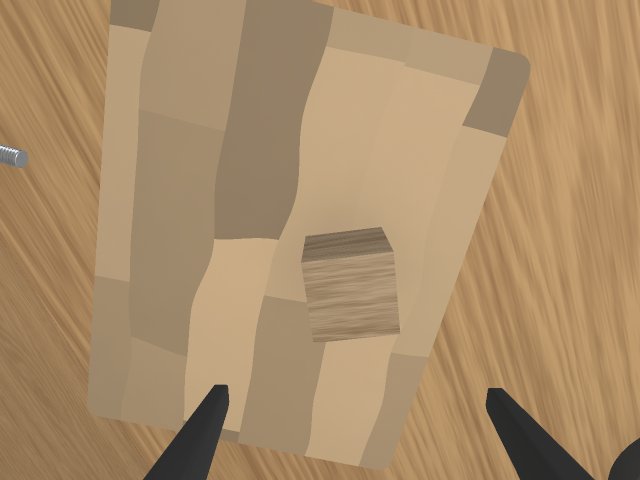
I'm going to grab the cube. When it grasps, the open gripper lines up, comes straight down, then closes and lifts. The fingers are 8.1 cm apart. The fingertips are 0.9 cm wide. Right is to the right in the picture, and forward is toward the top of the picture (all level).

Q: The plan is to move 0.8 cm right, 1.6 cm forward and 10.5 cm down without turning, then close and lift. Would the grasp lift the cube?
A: Yes.

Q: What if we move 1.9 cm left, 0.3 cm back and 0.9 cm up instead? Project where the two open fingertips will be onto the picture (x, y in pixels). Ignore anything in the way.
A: [159, 422] and [432, 425]

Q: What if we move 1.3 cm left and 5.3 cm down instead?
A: [228, 313] and [411, 315]

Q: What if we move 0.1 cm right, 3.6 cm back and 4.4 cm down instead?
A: [259, 394] and [440, 396]

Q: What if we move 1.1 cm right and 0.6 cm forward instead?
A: [263, 377] and [525, 380]

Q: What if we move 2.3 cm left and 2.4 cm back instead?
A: [165, 452] and [407, 456]

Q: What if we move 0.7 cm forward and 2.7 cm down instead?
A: [244, 329] and [460, 331]
